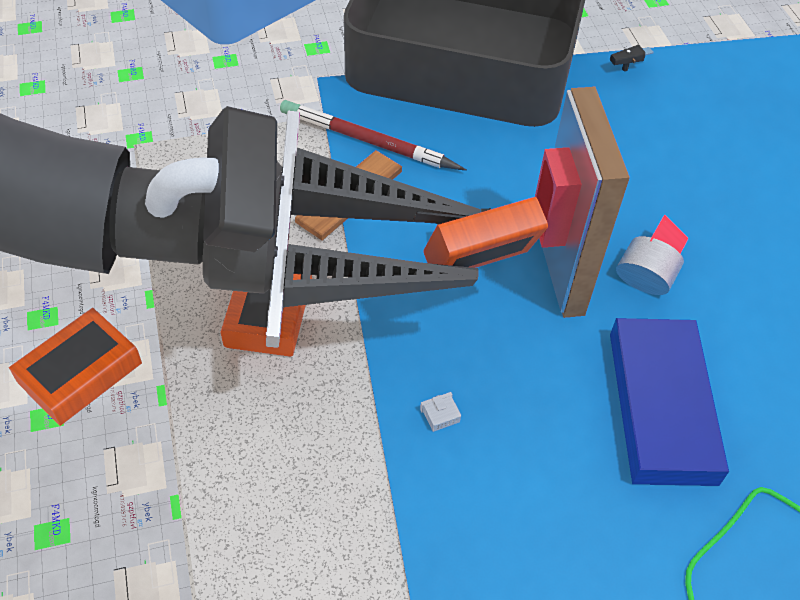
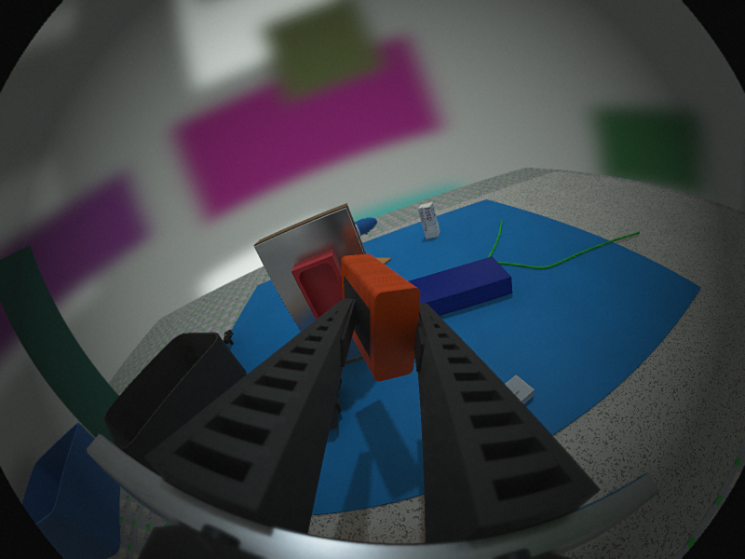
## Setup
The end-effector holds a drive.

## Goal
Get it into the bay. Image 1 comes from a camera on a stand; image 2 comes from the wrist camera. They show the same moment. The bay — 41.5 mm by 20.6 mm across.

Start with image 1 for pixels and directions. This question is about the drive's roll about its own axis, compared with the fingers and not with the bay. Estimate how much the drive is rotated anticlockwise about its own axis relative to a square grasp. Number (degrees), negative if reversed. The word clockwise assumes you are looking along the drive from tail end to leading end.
2
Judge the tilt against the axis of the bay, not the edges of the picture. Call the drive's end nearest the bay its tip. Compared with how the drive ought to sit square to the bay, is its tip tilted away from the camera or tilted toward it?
Away from the camera
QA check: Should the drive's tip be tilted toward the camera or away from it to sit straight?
The tip should be tilted 10° toward the camera.
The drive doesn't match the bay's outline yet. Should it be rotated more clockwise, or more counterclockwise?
It should be rotated more counterclockwise.
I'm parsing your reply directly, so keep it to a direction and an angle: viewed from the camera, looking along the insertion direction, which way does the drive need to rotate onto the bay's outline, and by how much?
counterclockwise 21°
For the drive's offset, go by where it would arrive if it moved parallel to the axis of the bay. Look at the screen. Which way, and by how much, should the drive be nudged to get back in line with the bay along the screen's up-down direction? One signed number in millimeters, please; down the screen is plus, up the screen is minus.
-12 mm
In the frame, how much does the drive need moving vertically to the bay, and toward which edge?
12 mm, toward the top edge
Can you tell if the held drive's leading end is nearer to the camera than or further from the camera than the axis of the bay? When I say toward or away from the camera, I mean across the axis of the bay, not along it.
nearer
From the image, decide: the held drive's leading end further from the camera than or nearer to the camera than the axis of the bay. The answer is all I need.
nearer
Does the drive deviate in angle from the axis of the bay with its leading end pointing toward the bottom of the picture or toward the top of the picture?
up
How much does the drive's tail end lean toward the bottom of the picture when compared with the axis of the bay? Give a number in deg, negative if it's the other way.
11
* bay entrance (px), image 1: (543, 199)
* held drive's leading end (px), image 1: (530, 225)
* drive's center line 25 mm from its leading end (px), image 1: (484, 239)
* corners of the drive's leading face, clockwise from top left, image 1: (535, 195), (548, 226), (526, 253), (514, 224)
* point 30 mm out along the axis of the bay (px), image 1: (485, 204)
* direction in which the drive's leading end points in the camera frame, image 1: [0.93, -0.29, 0.25]
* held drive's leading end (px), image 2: (357, 289)
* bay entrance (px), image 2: (327, 298)
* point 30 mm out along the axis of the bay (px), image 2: (324, 327)
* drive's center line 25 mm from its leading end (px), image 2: (373, 309)
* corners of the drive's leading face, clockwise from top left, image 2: (340, 256), (372, 253), (372, 318), (343, 323)
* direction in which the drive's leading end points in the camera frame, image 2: [-0.33, -0.31, 0.89]
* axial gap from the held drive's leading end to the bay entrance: 11 mm
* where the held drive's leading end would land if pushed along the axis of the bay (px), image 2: (356, 280)
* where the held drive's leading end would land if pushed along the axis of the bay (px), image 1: (553, 223)
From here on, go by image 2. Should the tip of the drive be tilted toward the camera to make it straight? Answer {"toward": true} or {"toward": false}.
{"toward": true}
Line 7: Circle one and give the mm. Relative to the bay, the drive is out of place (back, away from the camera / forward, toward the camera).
Forward, toward the camera, 12 mm
